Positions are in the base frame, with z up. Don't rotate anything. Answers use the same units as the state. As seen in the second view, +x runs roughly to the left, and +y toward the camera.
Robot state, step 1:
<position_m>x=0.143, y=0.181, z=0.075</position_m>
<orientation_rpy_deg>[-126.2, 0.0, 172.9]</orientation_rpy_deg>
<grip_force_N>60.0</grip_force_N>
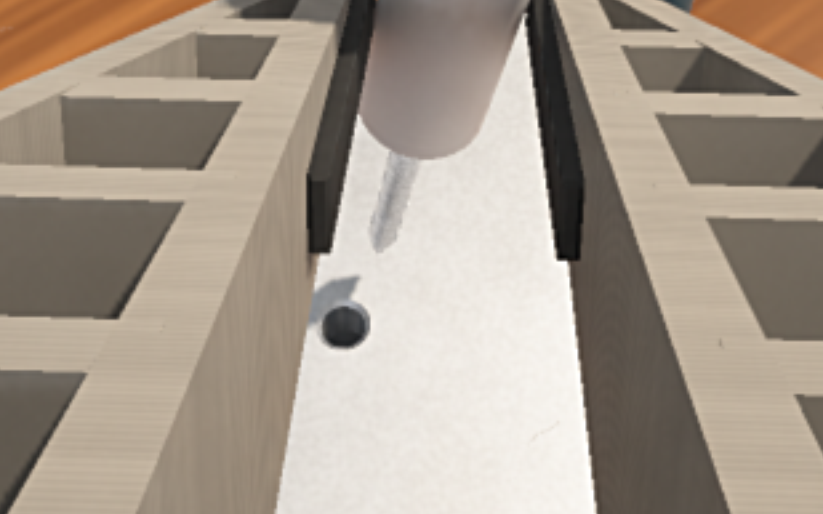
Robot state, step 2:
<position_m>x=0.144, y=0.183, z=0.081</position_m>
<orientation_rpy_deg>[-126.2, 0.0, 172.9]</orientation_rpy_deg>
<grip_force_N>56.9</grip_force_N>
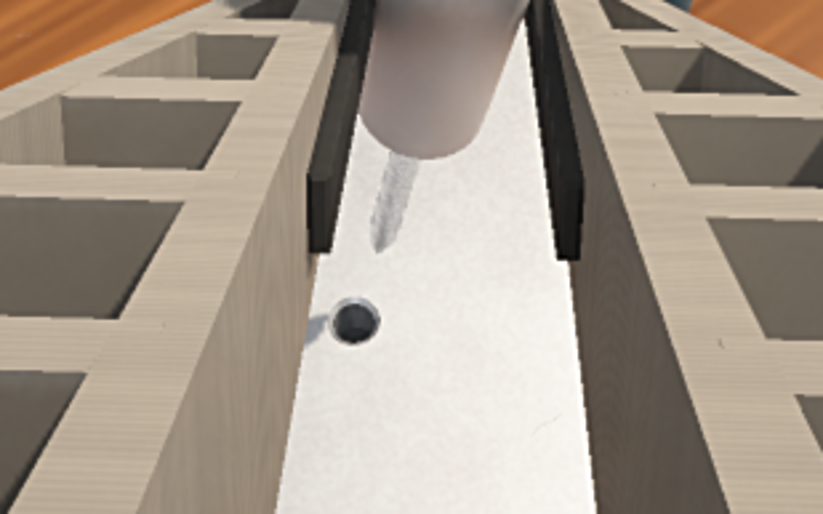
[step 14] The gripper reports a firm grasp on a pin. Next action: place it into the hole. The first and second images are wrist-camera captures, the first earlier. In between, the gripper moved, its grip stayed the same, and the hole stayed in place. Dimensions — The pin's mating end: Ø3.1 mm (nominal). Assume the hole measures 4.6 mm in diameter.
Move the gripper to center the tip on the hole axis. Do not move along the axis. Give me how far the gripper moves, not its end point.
x=0.003, y=0.003, z=0.000
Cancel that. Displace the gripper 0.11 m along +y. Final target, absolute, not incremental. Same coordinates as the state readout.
x=0.144, y=0.293, z=0.081
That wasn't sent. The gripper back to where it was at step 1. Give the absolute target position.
x=0.143, y=0.181, z=0.075
